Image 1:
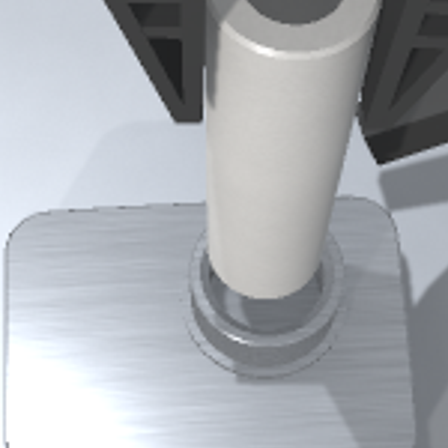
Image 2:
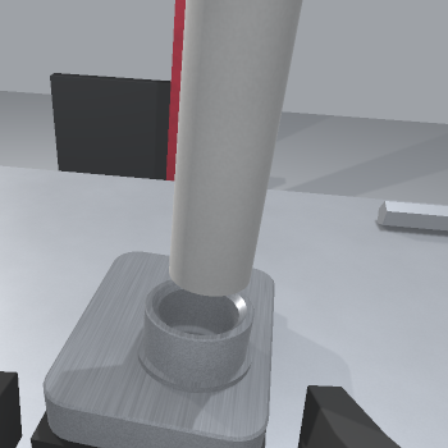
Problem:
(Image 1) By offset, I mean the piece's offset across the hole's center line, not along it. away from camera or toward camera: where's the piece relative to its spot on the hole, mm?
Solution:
away from camera, 1.6 mm
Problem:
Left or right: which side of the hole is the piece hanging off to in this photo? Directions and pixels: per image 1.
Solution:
left
